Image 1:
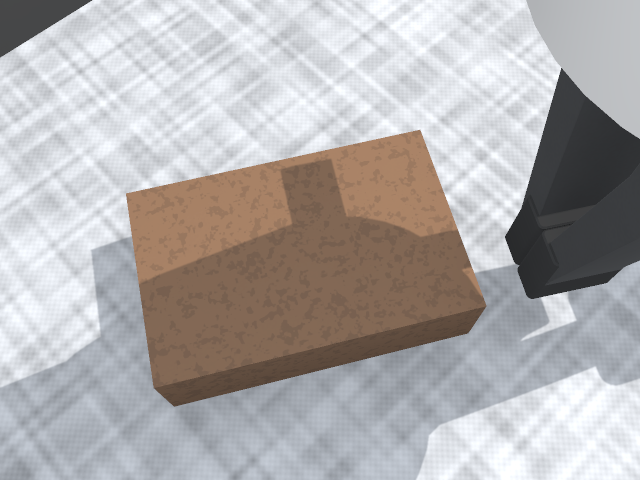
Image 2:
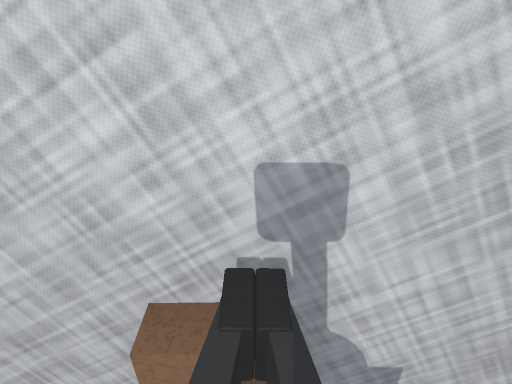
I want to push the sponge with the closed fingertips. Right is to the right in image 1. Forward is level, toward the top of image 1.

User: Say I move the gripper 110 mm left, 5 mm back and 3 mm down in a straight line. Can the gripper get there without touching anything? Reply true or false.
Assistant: false
